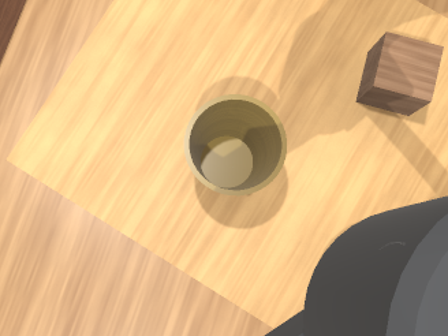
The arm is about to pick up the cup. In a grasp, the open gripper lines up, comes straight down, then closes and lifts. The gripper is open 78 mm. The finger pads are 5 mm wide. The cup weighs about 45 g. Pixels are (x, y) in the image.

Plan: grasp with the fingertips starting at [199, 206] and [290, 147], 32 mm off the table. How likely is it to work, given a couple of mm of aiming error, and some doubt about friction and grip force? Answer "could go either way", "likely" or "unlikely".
could go either way
